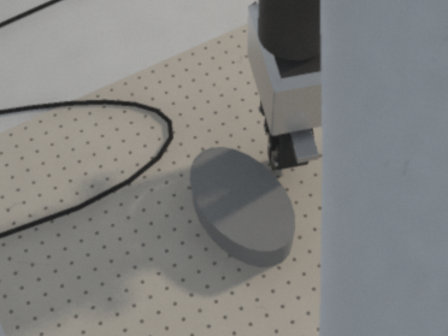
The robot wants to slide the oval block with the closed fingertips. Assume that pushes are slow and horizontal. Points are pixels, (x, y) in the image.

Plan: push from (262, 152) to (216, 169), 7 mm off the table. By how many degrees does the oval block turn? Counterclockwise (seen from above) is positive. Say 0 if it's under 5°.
26
